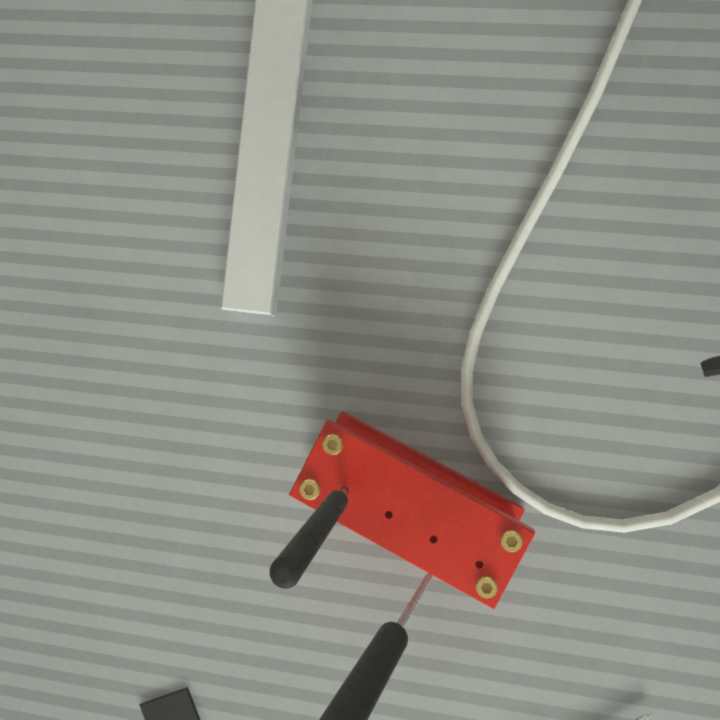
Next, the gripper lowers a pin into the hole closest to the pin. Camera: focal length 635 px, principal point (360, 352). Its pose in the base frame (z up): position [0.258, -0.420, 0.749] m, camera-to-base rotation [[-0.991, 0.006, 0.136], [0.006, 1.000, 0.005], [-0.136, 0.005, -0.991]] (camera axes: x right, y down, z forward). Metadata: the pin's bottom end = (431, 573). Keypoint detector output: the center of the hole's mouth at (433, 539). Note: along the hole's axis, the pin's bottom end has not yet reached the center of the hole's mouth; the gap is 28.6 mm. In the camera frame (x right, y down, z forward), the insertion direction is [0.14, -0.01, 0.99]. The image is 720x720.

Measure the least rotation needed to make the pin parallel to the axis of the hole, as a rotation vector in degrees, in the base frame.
[-1, -9, 0]
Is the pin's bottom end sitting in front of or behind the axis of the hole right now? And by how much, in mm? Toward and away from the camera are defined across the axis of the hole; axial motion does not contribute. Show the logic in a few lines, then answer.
Leading end at (431, 573), hole at (433, 539)
Gap along the axis ≈ 28.6 mm
Pushed straight in, it lands at (433, 540)
Its miss has a component of 1.4 px away from the viewer
Scale that way ≈ 3.19 px/mm
Offset = 1.4 / 3.19 = 0.4 mm
Answer: 0.4 mm behind
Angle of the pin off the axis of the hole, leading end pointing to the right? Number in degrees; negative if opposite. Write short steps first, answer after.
Leading end at (431, 573)
50 mm back along its center line: (381, 656)
If it were straight, that would be at (424, 665)
The difference has a component of 43.7 px to the left
At about 5.28 px/mm, that's 43.7 / 5.28 = 8.3 mm
Its back end leans asin(8.3 / 50) = 10° that way, so its leading end points to the right
Answer: +10
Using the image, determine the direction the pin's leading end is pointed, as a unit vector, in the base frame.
[-0.17, 0.02, -0.99]
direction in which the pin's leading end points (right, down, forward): [0.30, 0.01, 0.95]
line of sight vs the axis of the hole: 17°
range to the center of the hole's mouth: 20.8 cm
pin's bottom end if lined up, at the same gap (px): (431, 571)
